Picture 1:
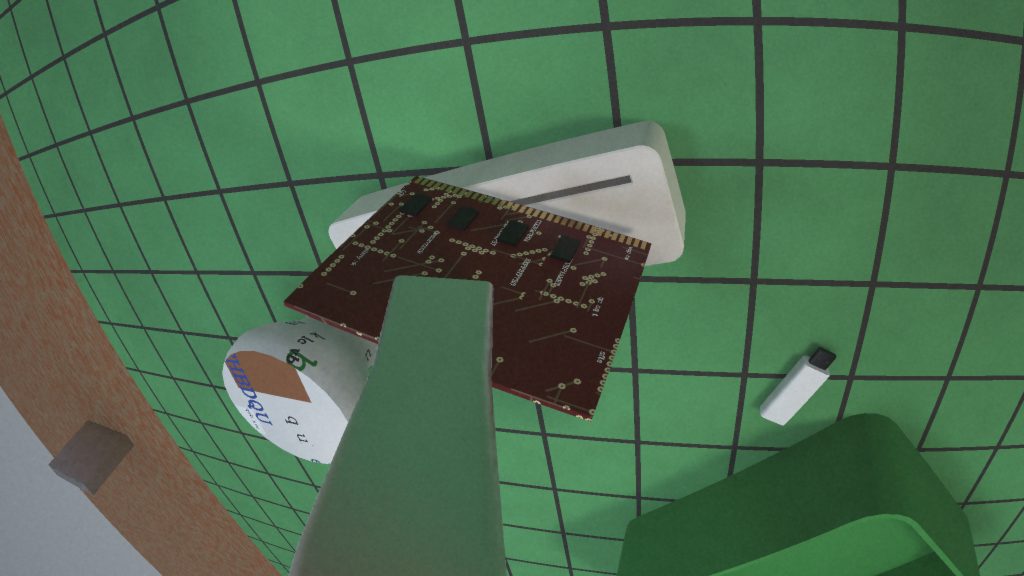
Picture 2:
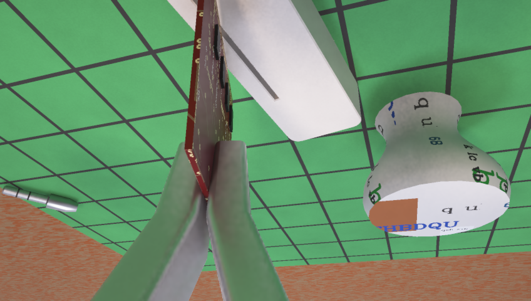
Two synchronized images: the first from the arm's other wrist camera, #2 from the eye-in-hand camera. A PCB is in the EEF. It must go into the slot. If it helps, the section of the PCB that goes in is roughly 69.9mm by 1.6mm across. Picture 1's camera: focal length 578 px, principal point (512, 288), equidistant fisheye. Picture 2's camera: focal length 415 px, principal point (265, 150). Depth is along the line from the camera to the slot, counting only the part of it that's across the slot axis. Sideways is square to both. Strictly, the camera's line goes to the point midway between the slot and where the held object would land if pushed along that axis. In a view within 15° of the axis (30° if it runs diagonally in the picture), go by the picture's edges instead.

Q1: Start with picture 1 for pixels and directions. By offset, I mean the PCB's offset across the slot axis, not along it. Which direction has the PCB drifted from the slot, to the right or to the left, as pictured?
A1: It has drifted to the right.
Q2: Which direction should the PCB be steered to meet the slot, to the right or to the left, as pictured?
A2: It should be steered to the left.
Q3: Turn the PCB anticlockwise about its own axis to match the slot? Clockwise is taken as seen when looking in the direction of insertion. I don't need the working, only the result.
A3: Yes
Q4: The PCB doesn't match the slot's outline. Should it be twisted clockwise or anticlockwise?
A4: anticlockwise
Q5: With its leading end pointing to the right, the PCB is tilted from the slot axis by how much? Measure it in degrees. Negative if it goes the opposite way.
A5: 3
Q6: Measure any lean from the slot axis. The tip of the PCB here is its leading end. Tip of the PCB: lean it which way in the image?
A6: Left
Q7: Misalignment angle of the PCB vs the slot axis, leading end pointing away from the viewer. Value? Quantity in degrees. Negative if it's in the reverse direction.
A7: -4
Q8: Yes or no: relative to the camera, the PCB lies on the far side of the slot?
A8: No
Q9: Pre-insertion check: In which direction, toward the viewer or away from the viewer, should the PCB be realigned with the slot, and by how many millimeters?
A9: Away from the viewer, 4.6 mm
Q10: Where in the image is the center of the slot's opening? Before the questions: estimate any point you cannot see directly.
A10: (511, 205)
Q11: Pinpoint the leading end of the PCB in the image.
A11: (528, 208)
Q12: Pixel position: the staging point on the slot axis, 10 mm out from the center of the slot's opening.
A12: (501, 221)
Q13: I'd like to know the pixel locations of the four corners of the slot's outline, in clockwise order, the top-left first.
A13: (412, 225), (626, 176), (628, 183), (415, 231)
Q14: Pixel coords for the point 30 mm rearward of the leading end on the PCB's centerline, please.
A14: (485, 269)
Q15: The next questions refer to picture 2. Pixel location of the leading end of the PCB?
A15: (220, 40)
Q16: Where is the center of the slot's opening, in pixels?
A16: (231, 44)
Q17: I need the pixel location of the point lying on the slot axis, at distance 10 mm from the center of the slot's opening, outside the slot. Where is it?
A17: (229, 64)
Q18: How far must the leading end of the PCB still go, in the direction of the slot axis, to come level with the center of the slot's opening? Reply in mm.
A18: 4.6 mm
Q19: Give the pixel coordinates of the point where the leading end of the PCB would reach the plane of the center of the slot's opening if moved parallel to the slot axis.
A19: (221, 31)
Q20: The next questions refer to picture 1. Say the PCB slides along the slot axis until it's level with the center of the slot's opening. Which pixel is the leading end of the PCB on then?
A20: (532, 201)
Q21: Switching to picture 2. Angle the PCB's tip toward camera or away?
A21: away
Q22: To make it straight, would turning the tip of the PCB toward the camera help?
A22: No
